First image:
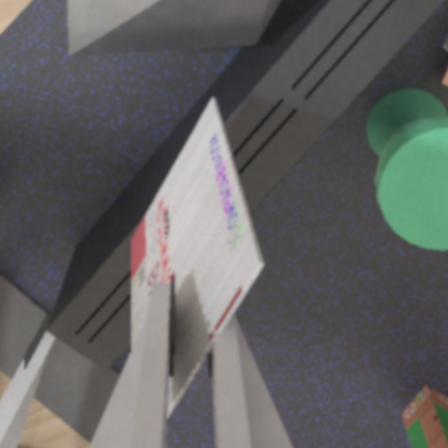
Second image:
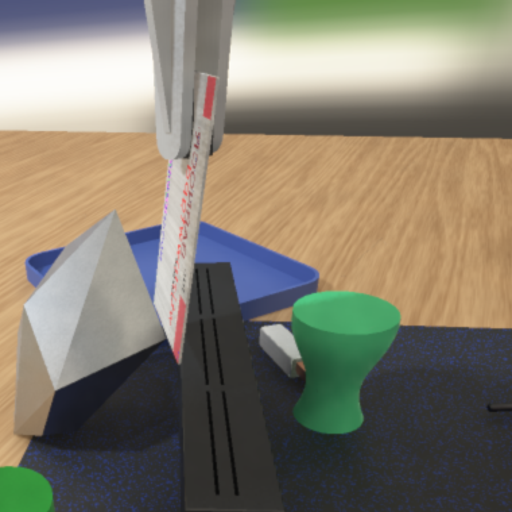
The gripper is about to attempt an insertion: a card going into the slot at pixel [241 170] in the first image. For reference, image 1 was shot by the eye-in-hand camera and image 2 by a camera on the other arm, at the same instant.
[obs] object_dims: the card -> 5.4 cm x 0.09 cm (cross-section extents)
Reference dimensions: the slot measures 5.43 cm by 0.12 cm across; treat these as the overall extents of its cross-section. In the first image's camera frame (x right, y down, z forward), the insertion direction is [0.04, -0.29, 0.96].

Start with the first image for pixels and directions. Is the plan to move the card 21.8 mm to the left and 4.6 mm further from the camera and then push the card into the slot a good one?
No. That move goes the wrong way. Swing the card's rear end 7 degrees to the left, pivoting on its tip. Twist it 10 degrees clockwise, as seen from its rear end. Move the card 21.8 mm to the right and 4.6 mm further from the camera. Then slide it straight in.
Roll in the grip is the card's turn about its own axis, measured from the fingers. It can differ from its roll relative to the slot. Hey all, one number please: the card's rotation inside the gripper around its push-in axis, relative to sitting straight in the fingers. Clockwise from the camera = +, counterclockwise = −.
28°
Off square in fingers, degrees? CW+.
+28°
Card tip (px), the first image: [172, 171]
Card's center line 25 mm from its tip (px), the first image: [176, 212]
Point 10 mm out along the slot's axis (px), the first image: [242, 184]
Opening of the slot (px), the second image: [217, 348]
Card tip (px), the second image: [165, 331]
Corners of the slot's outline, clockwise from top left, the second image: [212, 319], [215, 319], [223, 383], [220, 383]
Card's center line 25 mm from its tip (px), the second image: [173, 266]
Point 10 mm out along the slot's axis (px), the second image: [218, 325]
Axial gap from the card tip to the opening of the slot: 12.7 mm
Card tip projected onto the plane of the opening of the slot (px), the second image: [165, 360]
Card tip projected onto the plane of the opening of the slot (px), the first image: [174, 154]
